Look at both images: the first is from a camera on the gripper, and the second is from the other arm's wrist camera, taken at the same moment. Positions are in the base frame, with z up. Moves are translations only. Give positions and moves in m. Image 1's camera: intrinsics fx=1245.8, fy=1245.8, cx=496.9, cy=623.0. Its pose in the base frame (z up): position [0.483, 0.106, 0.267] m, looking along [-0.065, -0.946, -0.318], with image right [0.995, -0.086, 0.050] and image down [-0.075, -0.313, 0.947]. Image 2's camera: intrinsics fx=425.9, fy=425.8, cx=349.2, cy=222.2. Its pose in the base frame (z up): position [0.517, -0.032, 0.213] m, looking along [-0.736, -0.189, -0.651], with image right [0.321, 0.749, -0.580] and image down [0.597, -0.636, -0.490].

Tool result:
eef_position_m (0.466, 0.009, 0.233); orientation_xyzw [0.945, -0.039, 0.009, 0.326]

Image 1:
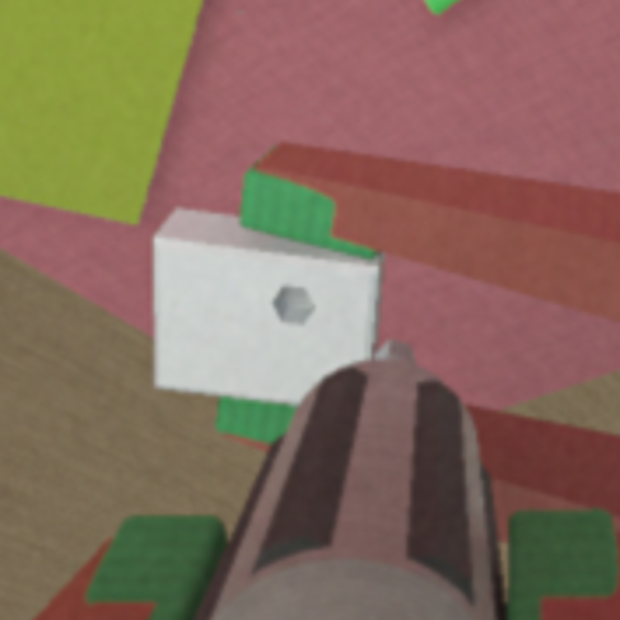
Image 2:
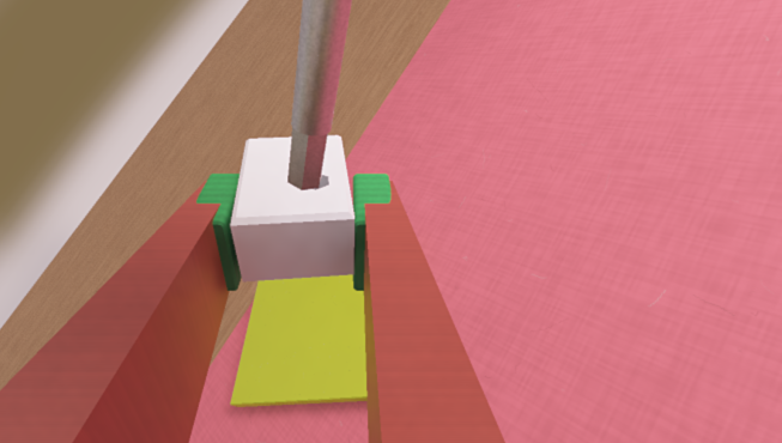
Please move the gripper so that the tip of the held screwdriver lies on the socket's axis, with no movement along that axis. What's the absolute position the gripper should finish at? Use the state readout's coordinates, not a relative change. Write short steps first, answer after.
Now at (0.466, 0.009, 0.233)
Move by (-0.015, 0.004, -0.003)
x: 0.466 - 0.015 = 0.451
y: 0.009 + 0.004 = 0.013
z: 0.233 - 0.003 = 0.230
=> (0.451, 0.013, 0.230)
